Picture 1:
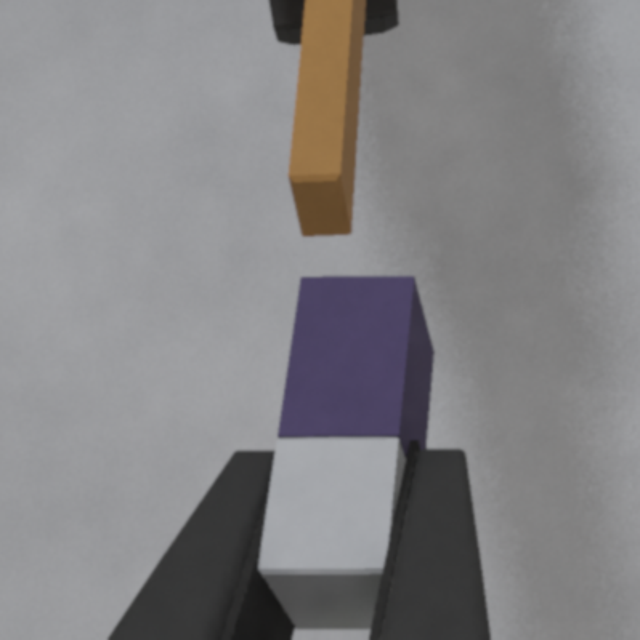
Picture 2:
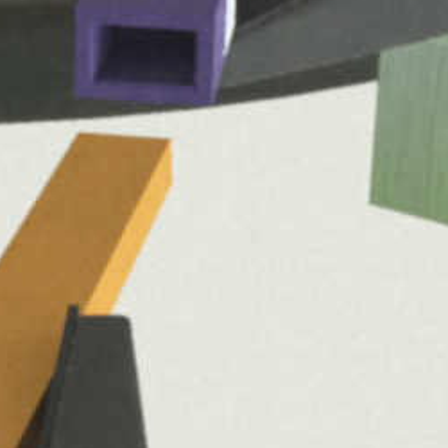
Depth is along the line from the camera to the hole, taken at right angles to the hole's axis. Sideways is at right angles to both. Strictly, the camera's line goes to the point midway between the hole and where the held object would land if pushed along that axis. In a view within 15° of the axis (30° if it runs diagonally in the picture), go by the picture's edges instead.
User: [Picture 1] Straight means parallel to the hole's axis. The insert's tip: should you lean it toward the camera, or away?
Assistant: away
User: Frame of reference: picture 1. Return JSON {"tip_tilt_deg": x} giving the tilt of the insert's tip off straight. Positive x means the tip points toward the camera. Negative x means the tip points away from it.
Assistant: {"tip_tilt_deg": 7}
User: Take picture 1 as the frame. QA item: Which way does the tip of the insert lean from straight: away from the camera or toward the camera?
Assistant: The tip leans 7° toward the camera.
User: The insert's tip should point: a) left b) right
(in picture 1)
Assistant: a
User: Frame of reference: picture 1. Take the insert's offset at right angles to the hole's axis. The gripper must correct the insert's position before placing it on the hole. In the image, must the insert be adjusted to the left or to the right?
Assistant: To the right
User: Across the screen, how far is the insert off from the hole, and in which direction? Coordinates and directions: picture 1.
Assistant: 5.2 mm to the left
